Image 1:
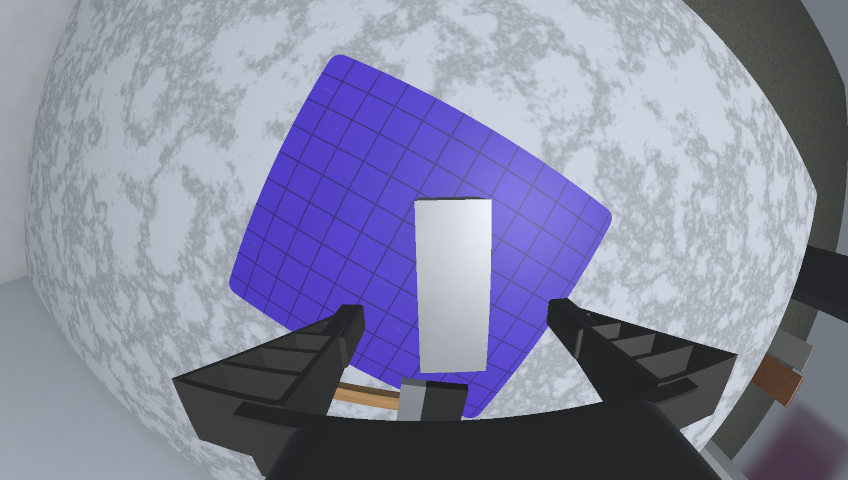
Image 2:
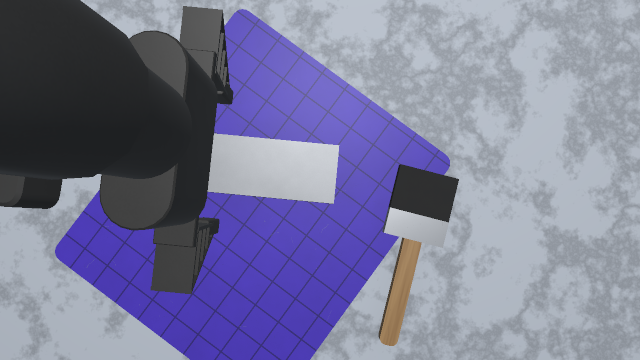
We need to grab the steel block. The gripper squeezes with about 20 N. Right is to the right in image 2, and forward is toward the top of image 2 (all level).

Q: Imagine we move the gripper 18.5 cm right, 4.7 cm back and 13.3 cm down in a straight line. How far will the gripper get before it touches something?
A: All the way
